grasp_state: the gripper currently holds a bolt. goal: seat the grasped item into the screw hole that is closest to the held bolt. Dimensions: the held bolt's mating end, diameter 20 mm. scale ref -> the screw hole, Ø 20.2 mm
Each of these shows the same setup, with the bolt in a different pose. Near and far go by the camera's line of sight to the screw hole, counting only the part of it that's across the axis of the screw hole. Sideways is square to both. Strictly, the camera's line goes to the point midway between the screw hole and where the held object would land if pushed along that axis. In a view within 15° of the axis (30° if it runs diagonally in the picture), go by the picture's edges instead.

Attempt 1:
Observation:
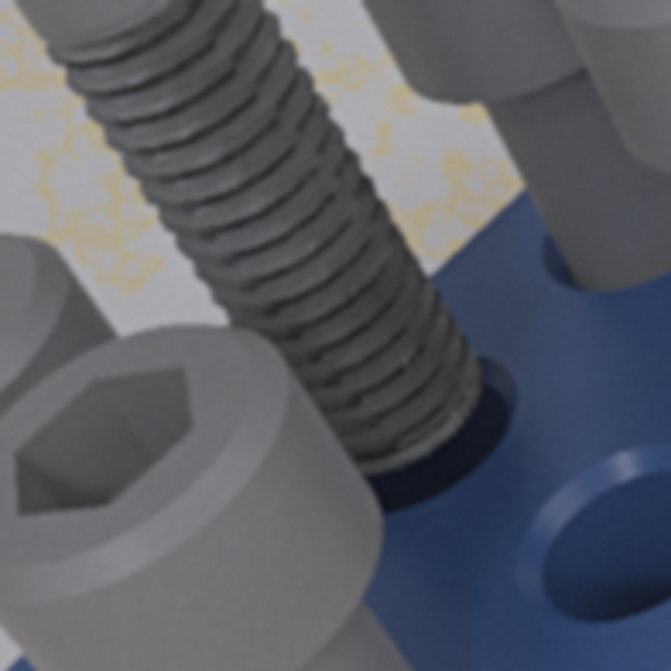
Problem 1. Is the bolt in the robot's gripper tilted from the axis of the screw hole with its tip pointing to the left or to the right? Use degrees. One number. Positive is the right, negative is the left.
0.0
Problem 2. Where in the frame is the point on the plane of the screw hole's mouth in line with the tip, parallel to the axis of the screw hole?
[414, 433]
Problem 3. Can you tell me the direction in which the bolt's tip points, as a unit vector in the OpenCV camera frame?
[0.36, 0.61, 0.71]
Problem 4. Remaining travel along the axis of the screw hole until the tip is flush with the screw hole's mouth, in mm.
3.1 mm

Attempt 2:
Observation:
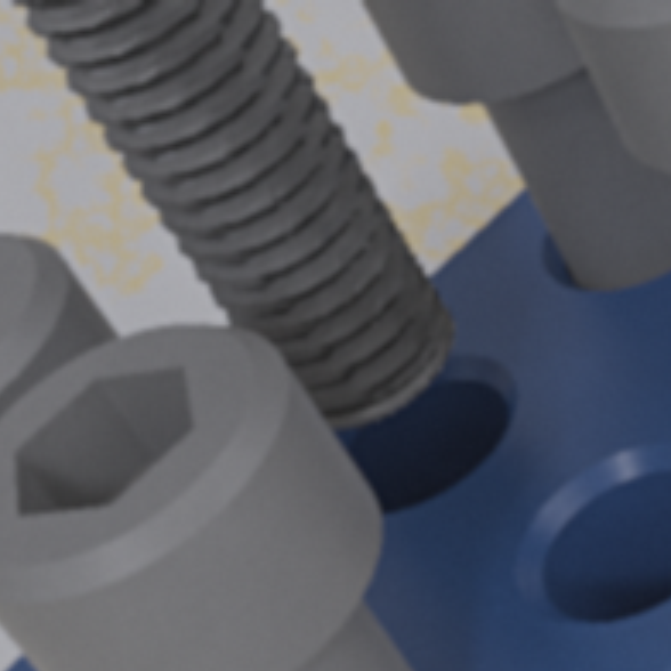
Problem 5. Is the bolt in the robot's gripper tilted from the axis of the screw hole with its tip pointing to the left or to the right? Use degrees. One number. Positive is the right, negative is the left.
0.0
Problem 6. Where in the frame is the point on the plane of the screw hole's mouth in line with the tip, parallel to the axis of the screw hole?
[414, 433]
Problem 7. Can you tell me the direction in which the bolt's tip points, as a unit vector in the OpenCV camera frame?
[0.36, 0.61, 0.71]
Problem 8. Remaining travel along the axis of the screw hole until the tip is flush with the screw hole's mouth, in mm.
9.4 mm

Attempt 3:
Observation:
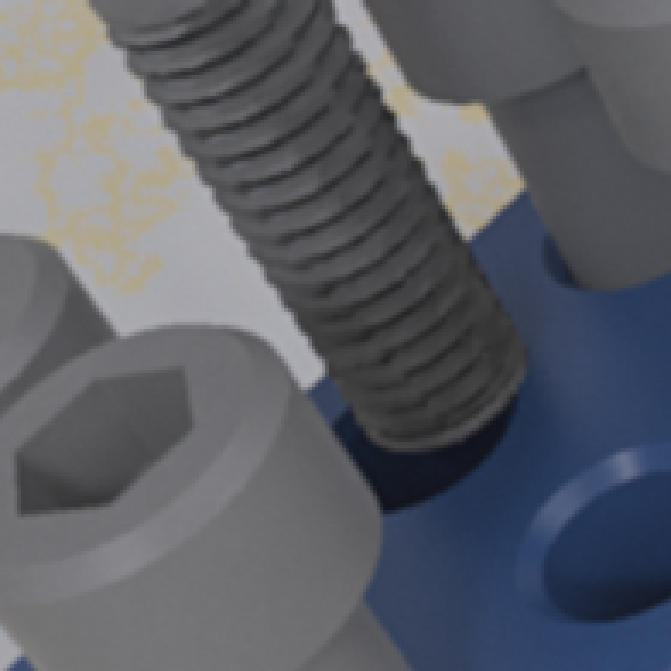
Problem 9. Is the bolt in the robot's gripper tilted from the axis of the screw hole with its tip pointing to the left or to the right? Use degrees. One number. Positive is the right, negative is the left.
0.0
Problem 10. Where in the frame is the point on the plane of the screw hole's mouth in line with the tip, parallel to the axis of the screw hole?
[448, 392]
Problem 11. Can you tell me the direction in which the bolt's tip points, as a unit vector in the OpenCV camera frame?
[0.36, 0.61, 0.71]
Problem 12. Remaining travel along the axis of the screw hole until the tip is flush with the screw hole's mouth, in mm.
0.2 mm
